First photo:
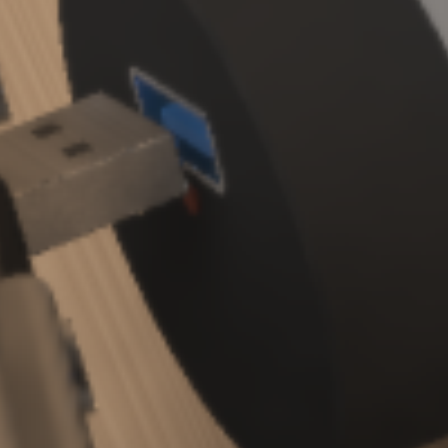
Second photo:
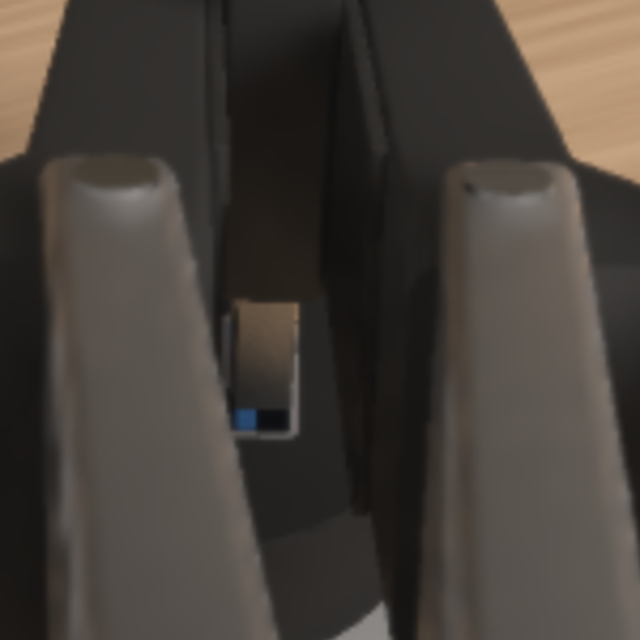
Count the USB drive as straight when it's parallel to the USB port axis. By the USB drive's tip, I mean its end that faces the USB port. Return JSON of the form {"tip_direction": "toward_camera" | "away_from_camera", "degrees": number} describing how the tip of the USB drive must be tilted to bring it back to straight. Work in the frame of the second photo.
{"tip_direction": "toward_camera", "degrees": 2}

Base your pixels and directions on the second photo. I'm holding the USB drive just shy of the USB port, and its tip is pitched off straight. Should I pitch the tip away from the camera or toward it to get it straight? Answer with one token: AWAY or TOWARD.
TOWARD
